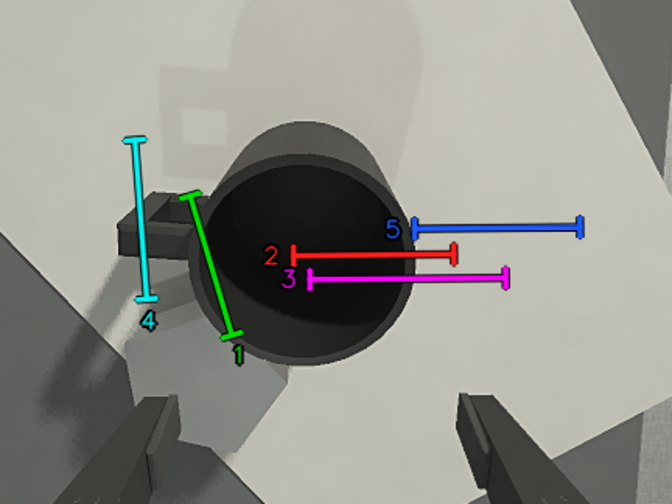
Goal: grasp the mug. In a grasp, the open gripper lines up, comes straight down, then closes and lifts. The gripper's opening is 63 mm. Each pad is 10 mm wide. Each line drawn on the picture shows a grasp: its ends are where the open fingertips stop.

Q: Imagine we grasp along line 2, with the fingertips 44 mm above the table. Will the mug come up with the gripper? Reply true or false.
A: true
